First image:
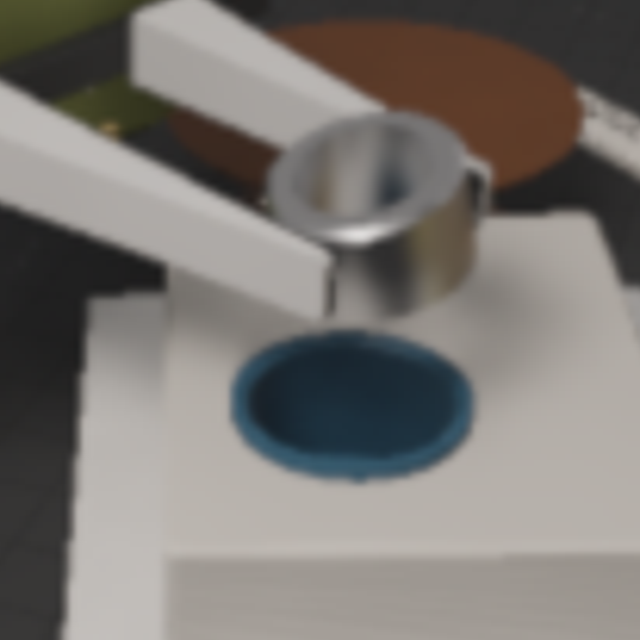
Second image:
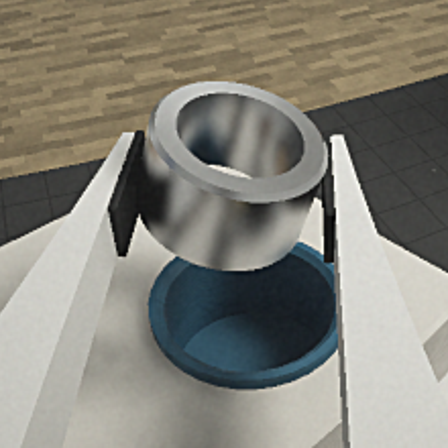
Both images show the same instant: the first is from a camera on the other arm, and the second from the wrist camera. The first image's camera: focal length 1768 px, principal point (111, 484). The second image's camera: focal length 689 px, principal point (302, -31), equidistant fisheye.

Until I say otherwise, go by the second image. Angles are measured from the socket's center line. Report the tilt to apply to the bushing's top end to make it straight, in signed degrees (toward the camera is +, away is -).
-5°
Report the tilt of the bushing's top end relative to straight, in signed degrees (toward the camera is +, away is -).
+5°
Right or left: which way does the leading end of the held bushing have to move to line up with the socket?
right
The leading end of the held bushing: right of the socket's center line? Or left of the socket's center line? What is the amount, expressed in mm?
4.3 mm left
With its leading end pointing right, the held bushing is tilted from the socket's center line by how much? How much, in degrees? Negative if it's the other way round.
-15
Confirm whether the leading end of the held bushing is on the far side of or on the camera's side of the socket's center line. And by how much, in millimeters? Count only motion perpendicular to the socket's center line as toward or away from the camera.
1.7 mm to the far side
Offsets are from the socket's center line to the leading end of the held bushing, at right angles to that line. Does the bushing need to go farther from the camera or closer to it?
Closer to the camera, by 1.7 mm.
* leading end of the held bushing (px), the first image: (380, 257)
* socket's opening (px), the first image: (351, 394)
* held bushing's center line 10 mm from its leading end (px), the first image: (371, 213)
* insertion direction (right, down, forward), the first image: [0.04, 0.80, 0.60]
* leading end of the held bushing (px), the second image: (219, 205)
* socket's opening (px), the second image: (248, 299)
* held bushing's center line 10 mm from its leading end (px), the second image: (230, 170)
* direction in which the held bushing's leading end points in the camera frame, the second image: [-0.27, 0.88, 0.39]
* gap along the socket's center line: 27.6 mm
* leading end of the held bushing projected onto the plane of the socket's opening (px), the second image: (228, 295)
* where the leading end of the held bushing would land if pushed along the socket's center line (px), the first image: (372, 387)
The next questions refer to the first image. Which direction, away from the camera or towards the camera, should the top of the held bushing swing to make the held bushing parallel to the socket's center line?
away
